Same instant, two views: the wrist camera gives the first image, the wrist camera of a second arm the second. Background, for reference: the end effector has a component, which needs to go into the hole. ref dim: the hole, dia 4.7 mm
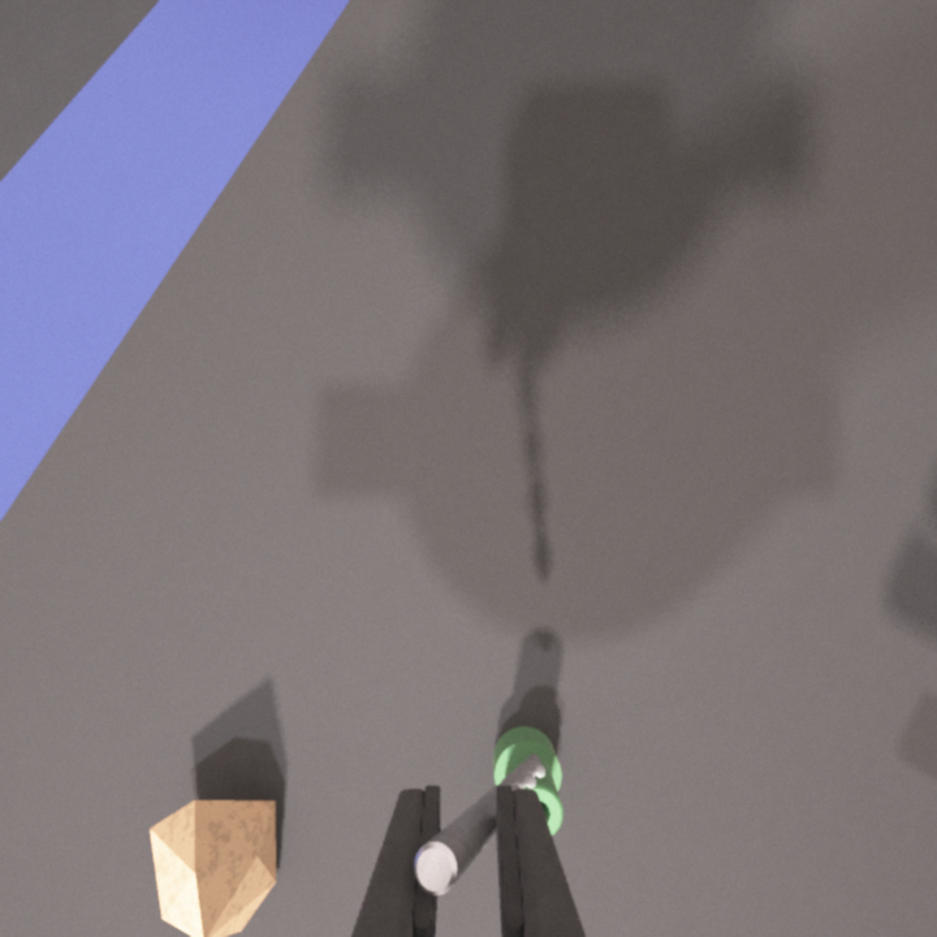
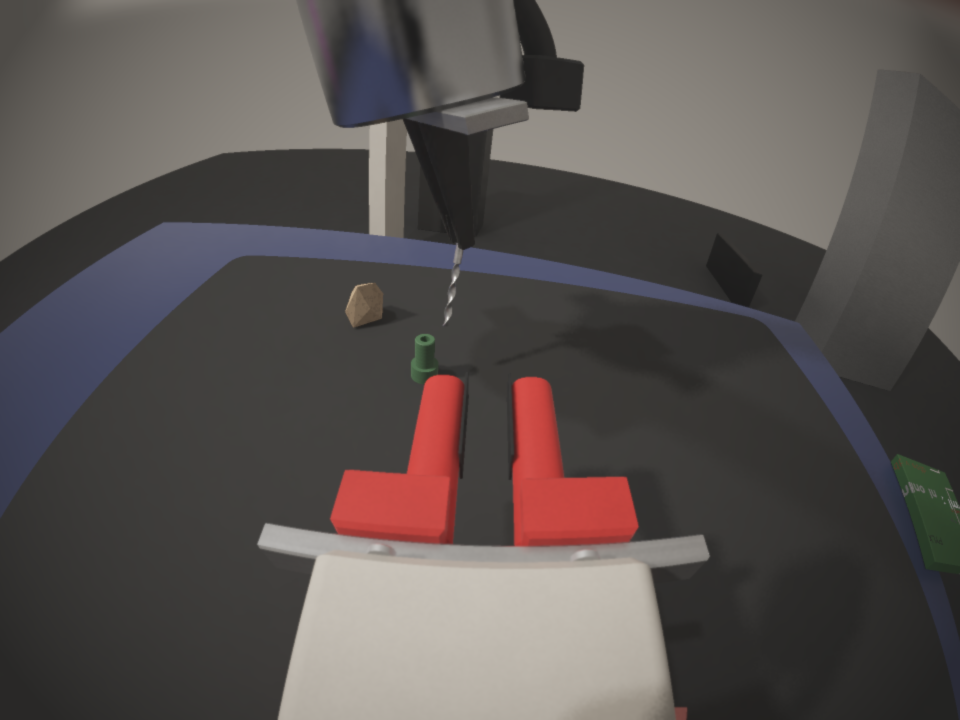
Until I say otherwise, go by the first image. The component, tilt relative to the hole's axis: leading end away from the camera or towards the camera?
Away

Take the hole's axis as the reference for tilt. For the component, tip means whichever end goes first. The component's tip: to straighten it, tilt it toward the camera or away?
Toward, by 18.5°.

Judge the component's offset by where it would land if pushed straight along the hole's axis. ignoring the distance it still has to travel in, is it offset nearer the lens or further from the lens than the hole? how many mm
nearer the lens, 10.0 mm

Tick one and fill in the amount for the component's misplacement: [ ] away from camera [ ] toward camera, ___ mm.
Toward camera, 10.0 mm

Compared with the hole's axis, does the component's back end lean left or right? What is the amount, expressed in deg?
Left, 11.6 degrees

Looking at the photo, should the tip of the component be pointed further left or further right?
It should be pointed further left.
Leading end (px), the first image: [537, 765]
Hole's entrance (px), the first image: [536, 814]
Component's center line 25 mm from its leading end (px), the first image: [506, 796]
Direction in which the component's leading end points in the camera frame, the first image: [0.27, 0.32, 0.91]
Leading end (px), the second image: [445, 325]
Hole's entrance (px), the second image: [425, 339]
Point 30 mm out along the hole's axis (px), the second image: [426, 280]
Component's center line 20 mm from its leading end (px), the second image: [453, 283]
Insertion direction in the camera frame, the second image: [-0.10, 0.79, 0.61]
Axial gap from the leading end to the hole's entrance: 4.7 mm
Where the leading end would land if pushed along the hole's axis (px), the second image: [445, 334]
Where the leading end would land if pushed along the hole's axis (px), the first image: [533, 753]

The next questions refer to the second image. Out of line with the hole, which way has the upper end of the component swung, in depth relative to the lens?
Away from the lens

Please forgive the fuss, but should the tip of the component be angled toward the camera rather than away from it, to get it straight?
No
